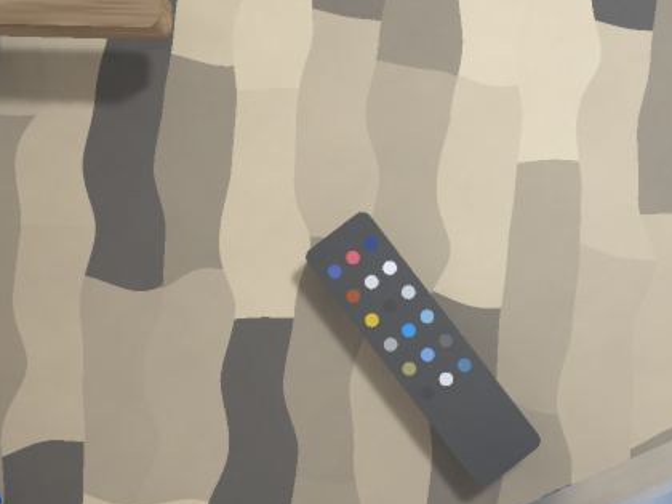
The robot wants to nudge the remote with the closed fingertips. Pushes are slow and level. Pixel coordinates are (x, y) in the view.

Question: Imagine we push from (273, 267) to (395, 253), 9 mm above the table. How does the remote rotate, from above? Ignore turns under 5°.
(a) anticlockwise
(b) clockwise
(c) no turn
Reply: b
